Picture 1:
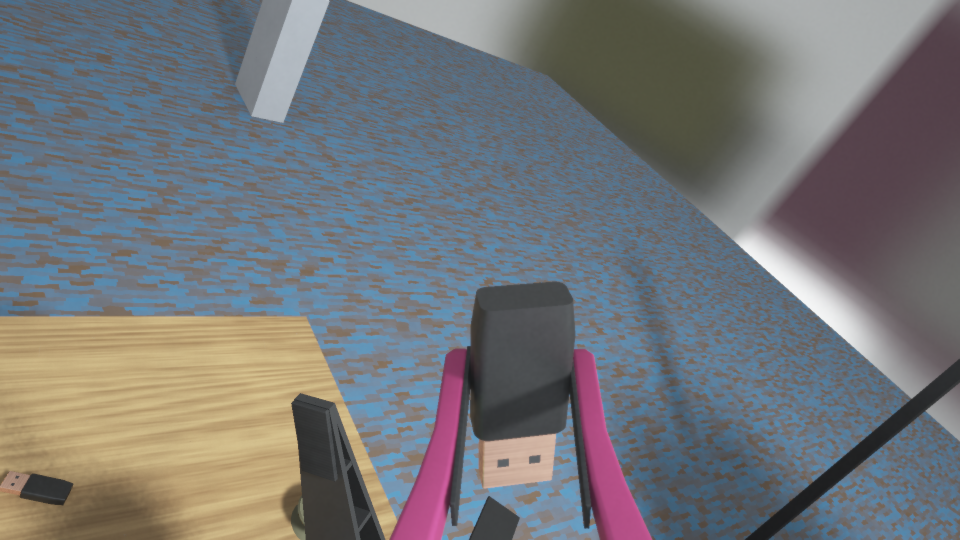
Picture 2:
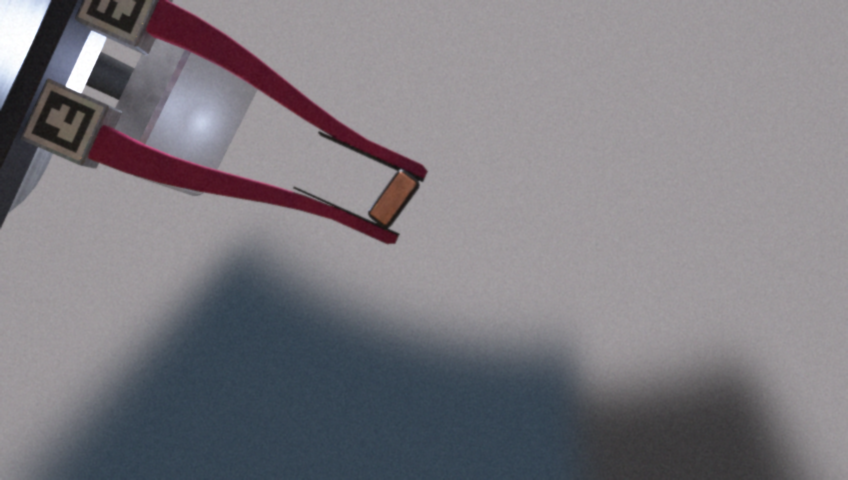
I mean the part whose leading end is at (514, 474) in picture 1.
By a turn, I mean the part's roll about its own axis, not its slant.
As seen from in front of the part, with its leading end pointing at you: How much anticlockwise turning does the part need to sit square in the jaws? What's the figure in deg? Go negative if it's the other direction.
12
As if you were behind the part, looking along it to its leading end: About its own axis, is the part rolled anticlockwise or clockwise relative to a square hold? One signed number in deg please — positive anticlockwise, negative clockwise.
12
